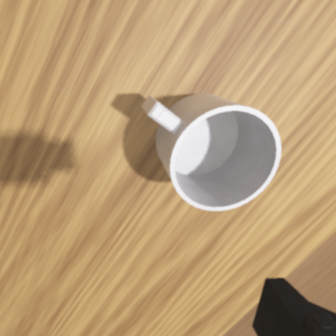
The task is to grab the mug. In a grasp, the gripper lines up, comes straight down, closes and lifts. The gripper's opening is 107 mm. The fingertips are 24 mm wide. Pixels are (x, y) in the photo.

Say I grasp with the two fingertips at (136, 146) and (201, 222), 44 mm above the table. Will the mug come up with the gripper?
No
